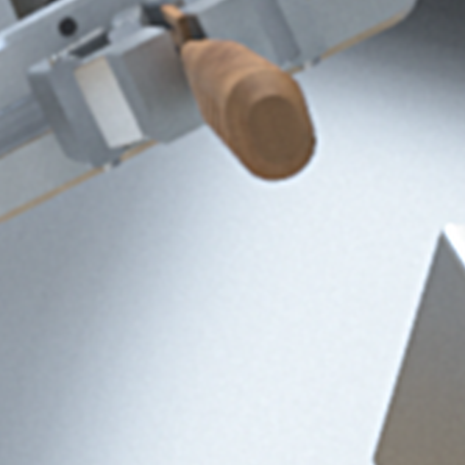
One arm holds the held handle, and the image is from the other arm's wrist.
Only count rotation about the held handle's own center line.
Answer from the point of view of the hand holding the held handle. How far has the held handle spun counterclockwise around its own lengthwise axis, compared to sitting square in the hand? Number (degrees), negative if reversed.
6
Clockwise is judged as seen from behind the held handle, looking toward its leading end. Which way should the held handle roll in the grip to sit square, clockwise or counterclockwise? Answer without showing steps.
clockwise
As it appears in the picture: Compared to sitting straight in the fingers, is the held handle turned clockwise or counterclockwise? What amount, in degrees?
clockwise, 6°
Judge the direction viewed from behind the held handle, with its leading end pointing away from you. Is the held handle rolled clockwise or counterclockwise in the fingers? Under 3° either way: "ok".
counterclockwise
